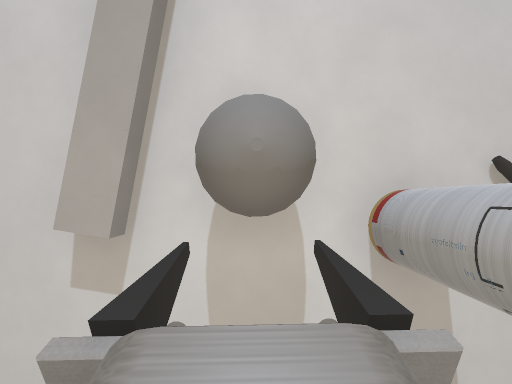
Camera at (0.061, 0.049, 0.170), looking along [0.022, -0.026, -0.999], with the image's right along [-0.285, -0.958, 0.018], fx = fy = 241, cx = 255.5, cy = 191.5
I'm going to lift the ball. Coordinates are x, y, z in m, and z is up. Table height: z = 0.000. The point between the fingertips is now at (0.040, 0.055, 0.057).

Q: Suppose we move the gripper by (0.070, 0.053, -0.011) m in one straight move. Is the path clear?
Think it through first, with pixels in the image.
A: Path of the gripper's tip: (252, 246) to (112, 140)
Height above the table: 0.057 m to 0.047 m
After 0.031 m, a finger hits the ball at (260, 201).
Answer: No

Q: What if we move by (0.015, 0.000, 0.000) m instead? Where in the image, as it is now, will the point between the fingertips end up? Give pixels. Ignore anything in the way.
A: (243, 216)

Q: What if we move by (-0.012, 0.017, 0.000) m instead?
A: (224, 283)

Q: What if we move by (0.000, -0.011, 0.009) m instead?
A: (277, 243)
